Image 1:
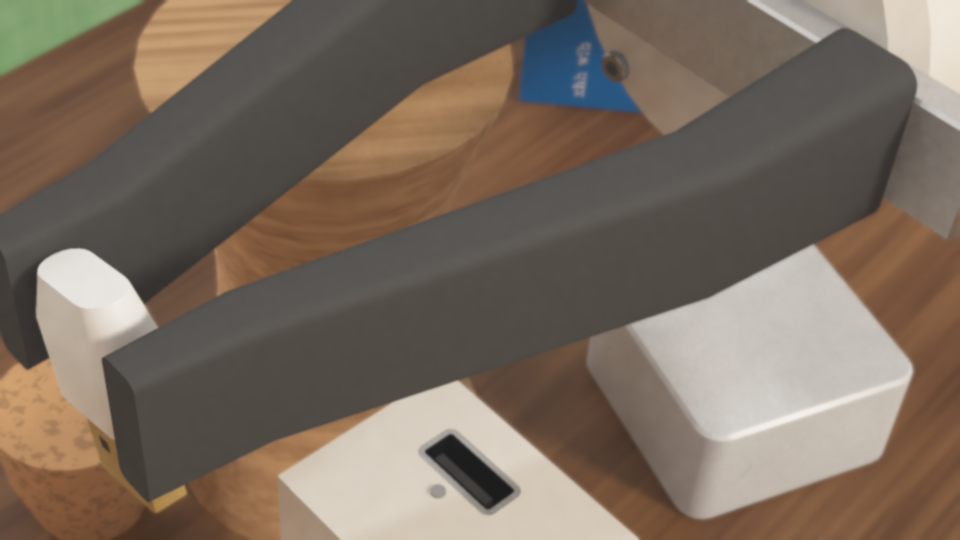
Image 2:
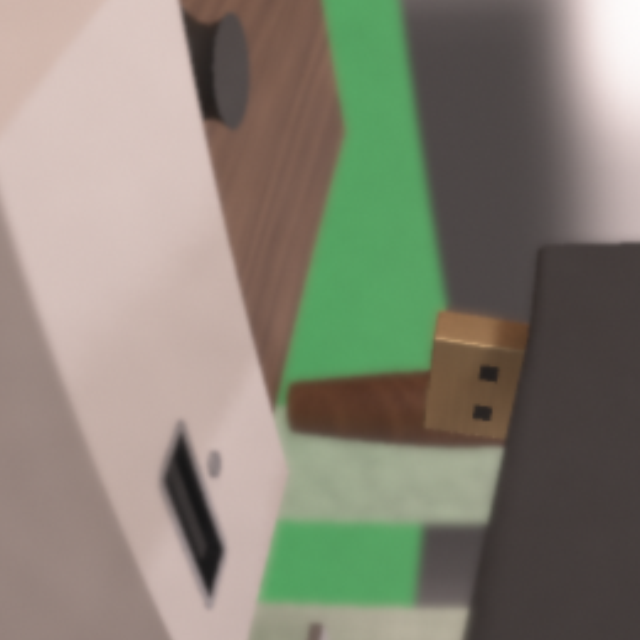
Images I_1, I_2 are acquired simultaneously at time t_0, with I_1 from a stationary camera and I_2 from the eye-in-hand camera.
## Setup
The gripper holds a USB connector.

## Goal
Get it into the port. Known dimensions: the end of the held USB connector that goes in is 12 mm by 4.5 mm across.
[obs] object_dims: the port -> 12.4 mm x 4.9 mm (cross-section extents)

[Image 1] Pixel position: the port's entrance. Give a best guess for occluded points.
(469, 471)
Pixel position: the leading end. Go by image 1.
(144, 480)
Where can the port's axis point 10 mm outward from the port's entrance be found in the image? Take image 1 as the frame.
(473, 421)
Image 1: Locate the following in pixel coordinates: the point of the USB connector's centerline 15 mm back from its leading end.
(114, 382)
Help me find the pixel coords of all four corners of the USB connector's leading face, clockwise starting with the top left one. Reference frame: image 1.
(101, 467), (133, 448), (188, 495), (155, 515)
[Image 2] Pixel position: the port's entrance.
(194, 517)
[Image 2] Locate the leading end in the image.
(429, 369)
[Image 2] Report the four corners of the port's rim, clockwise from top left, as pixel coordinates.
(180, 428), (223, 549), (209, 601), (161, 480)
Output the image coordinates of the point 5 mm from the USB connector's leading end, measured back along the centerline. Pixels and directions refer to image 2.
(480, 377)
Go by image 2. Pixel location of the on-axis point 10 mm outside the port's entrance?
(333, 523)
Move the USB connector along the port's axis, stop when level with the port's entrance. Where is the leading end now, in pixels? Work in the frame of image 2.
(327, 368)
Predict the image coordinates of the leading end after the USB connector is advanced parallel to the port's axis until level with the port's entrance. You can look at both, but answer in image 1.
(151, 532)
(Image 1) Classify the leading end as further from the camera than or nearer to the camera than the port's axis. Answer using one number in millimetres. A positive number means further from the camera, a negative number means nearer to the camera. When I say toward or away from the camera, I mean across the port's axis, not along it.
-7
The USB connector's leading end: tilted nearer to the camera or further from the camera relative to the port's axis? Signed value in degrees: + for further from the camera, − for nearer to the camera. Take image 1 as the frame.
-10
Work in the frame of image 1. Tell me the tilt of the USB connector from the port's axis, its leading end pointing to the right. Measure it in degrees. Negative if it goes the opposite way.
8
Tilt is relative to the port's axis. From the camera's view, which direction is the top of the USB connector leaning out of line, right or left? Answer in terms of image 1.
Left
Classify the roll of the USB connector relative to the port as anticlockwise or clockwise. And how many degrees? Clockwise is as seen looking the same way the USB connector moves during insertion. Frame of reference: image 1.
0°
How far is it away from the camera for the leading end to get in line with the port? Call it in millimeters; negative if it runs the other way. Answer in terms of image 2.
-38
